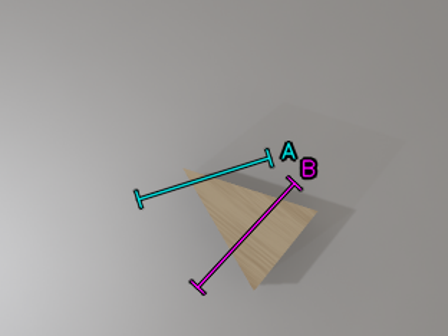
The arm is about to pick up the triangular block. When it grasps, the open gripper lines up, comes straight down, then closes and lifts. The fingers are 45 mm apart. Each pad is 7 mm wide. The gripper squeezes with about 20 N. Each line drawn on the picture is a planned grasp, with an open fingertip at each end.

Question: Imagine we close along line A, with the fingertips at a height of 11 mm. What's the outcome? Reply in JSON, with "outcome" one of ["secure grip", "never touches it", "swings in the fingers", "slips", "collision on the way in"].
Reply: {"outcome": "secure grip"}
